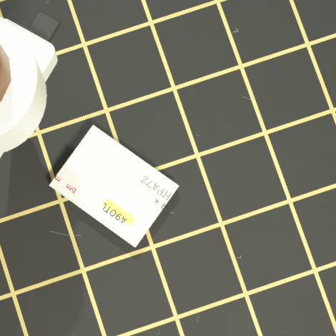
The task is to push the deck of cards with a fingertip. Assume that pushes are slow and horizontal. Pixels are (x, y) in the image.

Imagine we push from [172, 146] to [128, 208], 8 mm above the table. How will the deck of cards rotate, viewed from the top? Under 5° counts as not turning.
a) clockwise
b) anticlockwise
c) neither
a
